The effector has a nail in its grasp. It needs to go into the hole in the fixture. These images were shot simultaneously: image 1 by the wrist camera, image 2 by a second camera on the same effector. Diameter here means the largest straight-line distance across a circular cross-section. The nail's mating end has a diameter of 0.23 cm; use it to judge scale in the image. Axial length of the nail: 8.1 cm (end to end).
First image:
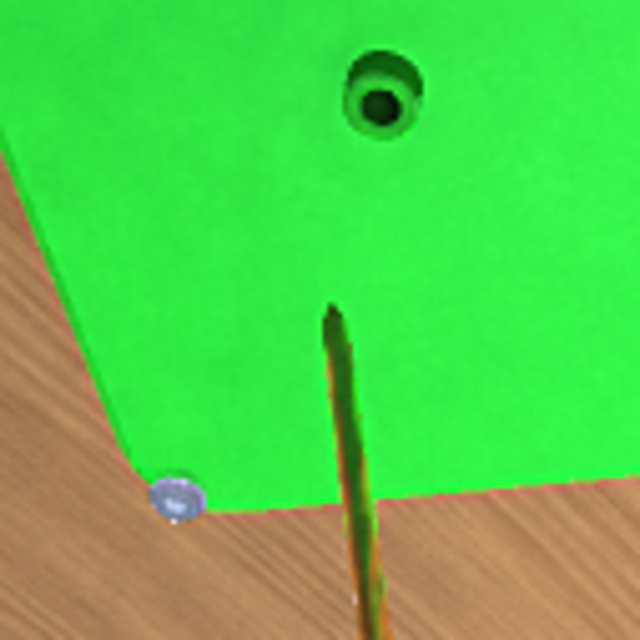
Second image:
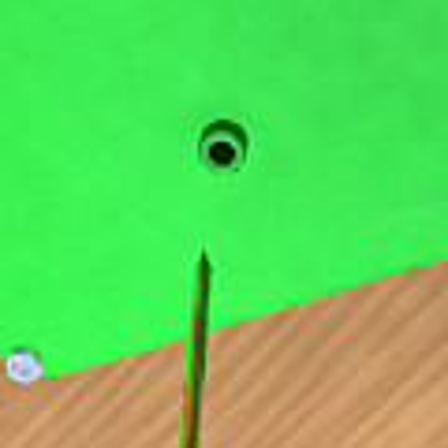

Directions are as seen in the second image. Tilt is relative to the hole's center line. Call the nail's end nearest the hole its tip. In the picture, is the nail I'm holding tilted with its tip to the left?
Yes
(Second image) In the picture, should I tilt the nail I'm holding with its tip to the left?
No
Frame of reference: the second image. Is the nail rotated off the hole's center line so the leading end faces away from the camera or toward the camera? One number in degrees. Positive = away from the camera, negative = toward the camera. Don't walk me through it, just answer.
-10.2
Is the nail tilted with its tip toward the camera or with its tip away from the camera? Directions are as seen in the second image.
It's tilted 10.2° with its tip toward the camera.
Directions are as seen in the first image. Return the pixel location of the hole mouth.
(380, 109)
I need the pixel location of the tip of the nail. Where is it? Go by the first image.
(331, 303)
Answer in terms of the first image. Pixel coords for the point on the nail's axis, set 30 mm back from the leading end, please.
(363, 545)
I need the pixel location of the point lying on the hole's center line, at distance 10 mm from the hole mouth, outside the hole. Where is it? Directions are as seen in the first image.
(367, 168)
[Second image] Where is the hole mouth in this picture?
(221, 154)
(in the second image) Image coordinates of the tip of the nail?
(204, 252)
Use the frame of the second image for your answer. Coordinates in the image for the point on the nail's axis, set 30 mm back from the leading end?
(191, 418)
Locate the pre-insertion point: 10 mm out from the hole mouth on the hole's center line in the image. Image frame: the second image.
(214, 183)
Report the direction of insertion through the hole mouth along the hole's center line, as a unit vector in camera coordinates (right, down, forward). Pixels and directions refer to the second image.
[0.22, -0.40, 0.89]
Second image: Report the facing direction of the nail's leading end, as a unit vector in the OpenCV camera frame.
[0.15, -0.57, 0.81]
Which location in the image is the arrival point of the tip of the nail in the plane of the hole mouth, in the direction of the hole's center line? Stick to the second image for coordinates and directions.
(226, 150)
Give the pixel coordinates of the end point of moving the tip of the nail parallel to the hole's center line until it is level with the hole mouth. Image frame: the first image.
(374, 100)
